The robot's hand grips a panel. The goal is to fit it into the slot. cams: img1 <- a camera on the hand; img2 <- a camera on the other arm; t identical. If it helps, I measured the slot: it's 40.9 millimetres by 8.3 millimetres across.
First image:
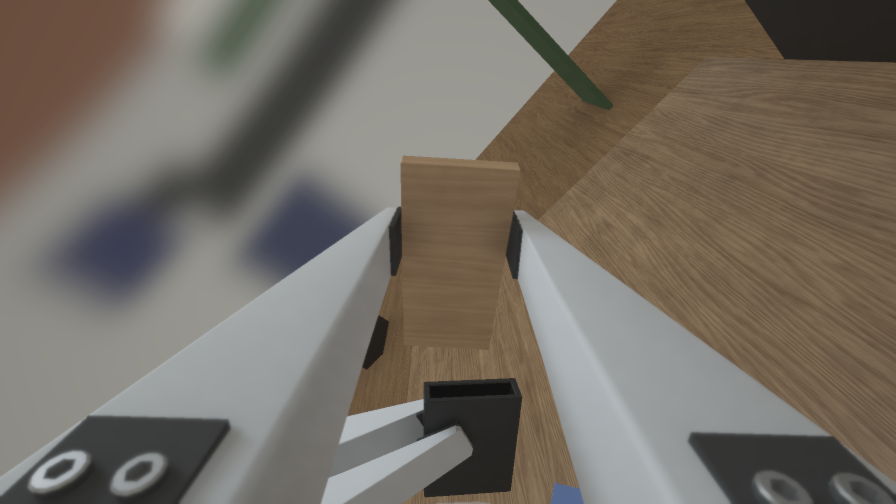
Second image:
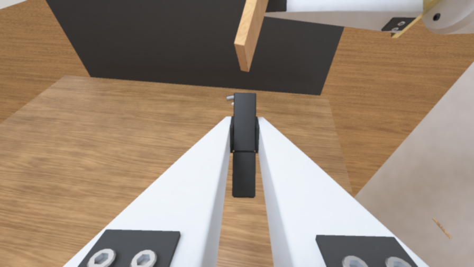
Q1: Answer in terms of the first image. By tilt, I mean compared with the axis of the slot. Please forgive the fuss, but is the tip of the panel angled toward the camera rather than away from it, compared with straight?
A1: No
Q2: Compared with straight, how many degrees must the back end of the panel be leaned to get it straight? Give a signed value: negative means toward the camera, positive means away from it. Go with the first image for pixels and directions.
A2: +14°
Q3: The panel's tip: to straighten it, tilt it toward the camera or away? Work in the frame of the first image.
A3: Toward, by 14°.
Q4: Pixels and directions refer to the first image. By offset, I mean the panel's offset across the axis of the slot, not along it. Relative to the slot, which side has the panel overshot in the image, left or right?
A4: Left
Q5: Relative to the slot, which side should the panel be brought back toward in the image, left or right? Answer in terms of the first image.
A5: Right
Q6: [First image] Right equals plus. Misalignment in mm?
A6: -13.1 mm
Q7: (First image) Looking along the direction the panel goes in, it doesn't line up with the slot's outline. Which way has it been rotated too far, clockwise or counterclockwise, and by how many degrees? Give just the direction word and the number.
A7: clockwise 6
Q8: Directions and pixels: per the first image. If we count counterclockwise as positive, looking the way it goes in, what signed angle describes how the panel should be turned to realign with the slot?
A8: 6°
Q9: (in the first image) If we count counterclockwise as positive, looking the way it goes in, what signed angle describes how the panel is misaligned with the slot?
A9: -6°
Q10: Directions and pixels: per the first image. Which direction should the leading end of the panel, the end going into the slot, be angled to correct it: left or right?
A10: right
